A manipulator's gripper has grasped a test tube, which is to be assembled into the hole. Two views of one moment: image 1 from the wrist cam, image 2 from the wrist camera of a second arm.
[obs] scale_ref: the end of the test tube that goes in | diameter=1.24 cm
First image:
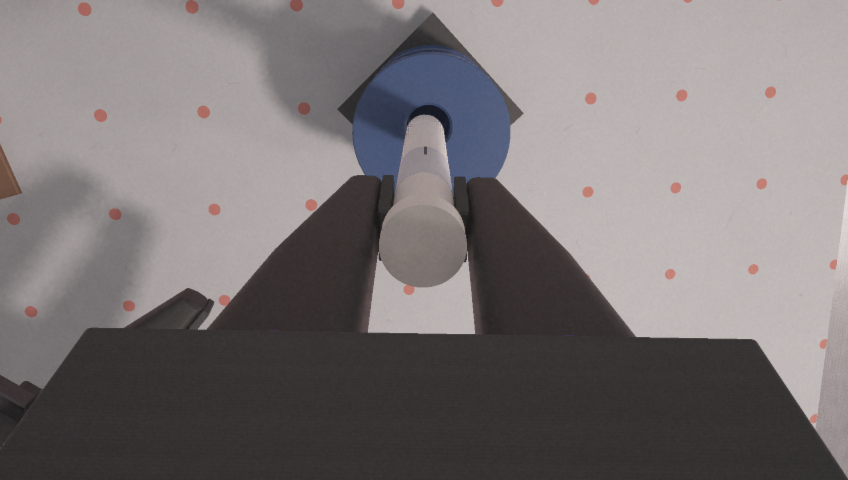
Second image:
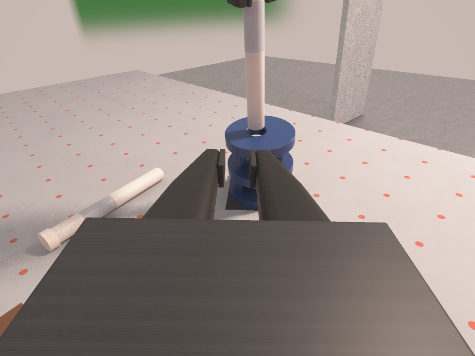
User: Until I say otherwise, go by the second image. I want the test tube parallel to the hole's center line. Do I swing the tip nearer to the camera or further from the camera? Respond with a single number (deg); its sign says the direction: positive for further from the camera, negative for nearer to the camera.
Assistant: 0

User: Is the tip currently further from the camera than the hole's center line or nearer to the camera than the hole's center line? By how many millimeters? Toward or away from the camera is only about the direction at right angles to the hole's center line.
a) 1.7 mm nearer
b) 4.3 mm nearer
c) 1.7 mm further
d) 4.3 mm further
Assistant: a

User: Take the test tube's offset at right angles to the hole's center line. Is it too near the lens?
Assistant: Yes
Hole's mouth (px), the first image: x=428, y=127
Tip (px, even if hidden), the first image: x=424, y=133
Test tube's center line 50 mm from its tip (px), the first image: x=424, y=167
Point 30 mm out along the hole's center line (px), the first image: x=428, y=144
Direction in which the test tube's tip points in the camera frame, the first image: [0.00, -0.33, 0.94]
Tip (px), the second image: x=256, y=126
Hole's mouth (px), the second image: x=256, y=130
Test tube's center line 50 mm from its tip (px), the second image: x=254, y=57
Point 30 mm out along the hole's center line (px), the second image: x=255, y=92
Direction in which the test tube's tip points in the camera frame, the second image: [0.06, 0.78, 0.62]
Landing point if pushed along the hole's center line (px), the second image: x=256, y=131
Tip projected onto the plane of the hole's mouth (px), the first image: x=424, y=131

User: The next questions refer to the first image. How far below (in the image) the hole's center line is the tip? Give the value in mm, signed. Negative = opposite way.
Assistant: +1.3
